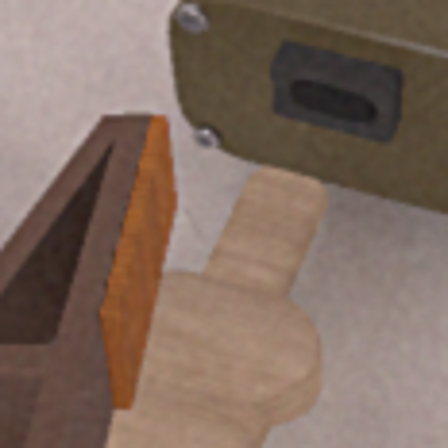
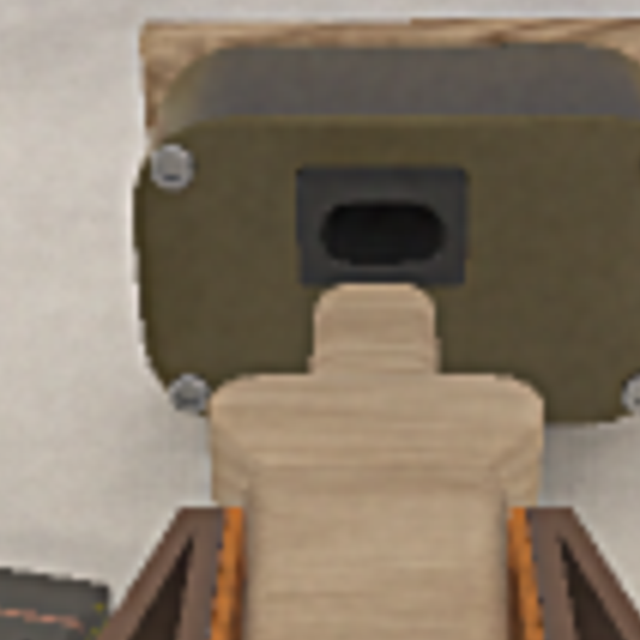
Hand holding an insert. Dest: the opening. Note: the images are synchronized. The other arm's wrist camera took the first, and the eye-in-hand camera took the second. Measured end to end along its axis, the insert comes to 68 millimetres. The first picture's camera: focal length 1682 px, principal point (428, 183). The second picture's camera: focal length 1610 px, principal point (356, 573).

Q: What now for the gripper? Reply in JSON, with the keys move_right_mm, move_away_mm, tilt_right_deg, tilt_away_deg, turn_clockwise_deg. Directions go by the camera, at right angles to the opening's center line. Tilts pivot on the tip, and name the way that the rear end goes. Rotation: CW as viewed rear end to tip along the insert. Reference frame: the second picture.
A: {"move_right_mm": 0.9, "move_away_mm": -1.4, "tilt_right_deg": 0, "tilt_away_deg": 0, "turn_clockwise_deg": 0}

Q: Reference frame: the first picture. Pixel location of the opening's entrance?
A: (331, 104)

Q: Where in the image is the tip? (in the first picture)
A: (292, 182)

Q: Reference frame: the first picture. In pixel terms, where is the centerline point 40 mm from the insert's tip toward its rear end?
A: (189, 404)

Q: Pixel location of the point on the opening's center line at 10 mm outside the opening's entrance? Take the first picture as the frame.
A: (309, 152)

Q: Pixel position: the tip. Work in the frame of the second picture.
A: (374, 305)

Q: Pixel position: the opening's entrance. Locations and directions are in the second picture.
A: (382, 236)

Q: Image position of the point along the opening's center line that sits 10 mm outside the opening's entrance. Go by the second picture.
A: (382, 273)

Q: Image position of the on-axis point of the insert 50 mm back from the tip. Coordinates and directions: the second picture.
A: (375, 574)

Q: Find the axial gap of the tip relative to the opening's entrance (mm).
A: 15.3 mm

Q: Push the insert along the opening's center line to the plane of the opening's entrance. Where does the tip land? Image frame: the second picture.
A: (374, 247)

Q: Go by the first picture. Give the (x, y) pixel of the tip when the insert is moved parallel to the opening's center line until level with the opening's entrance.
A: (326, 108)

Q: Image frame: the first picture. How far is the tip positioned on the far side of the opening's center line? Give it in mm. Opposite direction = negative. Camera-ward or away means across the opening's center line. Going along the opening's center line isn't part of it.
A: 1.6
